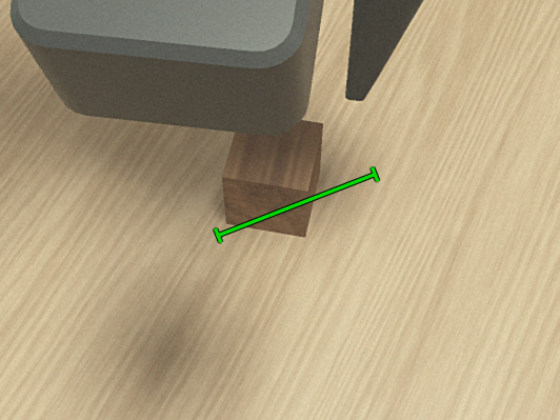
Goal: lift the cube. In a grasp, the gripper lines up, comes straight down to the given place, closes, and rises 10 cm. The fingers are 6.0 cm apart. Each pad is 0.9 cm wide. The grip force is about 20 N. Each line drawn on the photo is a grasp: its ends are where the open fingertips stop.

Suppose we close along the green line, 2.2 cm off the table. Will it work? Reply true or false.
false
